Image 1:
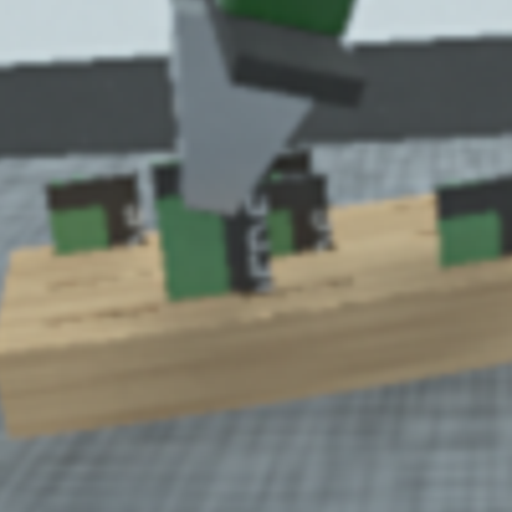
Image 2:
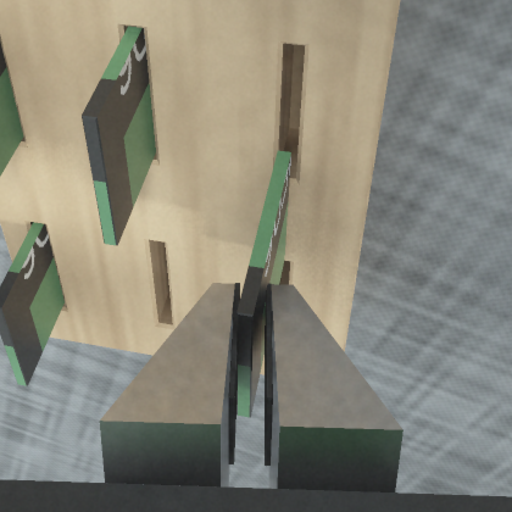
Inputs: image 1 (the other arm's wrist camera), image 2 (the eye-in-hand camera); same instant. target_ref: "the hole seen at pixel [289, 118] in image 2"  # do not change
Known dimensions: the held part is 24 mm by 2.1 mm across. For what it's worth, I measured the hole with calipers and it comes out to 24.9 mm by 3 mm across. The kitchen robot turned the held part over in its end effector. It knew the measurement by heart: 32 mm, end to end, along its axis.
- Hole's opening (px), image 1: [299, 287]
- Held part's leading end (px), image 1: [220, 294]
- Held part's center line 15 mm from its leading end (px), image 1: [212, 231]
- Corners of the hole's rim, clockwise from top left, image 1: [243, 293], [352, 277], [354, 281], [244, 297]
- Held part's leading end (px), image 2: [281, 207]
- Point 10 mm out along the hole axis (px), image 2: [277, 163]
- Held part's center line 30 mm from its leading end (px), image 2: [246, 357]
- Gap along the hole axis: 0.09 cm
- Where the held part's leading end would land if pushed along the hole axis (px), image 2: [282, 203]
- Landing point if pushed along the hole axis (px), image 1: [220, 298]

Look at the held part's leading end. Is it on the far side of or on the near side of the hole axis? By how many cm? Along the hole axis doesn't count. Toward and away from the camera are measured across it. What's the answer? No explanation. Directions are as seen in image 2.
Far side, 1.76 cm

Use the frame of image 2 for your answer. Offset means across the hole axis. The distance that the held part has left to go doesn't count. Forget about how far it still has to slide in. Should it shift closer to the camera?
Yes

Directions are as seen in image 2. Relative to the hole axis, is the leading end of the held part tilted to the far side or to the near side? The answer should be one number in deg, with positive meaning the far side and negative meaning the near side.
+1

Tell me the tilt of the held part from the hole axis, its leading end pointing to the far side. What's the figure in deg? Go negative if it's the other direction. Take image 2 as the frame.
+1

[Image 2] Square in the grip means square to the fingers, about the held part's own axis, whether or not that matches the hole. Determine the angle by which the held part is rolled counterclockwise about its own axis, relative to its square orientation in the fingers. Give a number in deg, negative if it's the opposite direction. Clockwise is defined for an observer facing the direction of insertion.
0

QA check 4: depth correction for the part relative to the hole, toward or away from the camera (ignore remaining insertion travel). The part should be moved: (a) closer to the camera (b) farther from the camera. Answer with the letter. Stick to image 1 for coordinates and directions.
b

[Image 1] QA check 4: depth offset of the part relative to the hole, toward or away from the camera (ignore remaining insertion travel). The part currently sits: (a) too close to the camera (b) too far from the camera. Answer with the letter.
a
